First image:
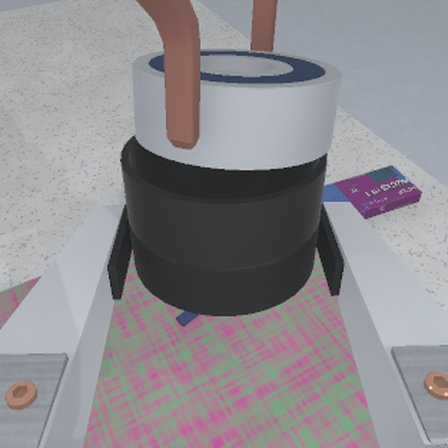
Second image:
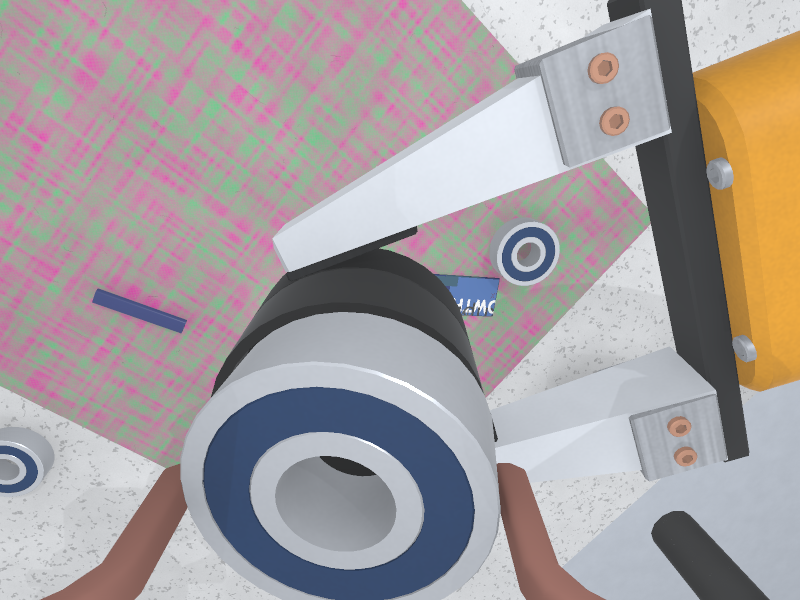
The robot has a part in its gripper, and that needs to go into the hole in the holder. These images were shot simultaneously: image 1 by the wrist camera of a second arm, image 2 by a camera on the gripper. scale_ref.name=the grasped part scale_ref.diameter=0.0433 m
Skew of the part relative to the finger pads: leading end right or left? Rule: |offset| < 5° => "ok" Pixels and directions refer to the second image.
Right

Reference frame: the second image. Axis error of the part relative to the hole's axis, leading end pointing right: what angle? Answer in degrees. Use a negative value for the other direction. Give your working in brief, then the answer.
Leading end at (357, 435)
10 mm back along its center line: (343, 479)
If it were straight, that would be at (351, 480)
The difference has a component of 8.2 px left
At about 7.05 px/mm, that's 8.2 / 7.05 = 1.2 mm
Its tail end leans asin(1.2 / 10) = 7° that way, so its leading end points right
Answer: 7

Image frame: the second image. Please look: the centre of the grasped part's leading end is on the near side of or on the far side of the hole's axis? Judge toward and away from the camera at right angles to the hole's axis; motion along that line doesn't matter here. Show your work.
The second image: leading end at (357, 435), hole at (349, 429)
The first image: leading end at (233, 133), hole at (224, 149)
Let g be the gap along the axis, d the offset away from the second image's camera, and s the offset to the right in the second image
s ≈ 1.4 mm
In the second image it looks 0.7 mm out along the axis: 0.61 g + 0.79 d - 0.01 s = 0.7
In the first image it looks 3.6 mm out along the axis: 0.9 g + 0.21 d - 0.38 s = 3.6
Solving: g = 5.3 mm, d = -3.2 mm
Answer: Near side
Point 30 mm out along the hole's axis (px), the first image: (223, 13)
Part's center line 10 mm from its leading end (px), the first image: (235, 88)
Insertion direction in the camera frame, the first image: [0.00, 0.83, 0.55]
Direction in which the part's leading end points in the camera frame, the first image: [-0.05, 0.89, 0.46]
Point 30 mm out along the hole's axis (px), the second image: (325, 590)
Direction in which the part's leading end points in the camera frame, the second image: [0.12, -0.38, 0.92]
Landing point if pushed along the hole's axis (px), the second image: (359, 415)
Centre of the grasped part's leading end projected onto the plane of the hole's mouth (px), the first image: (233, 154)
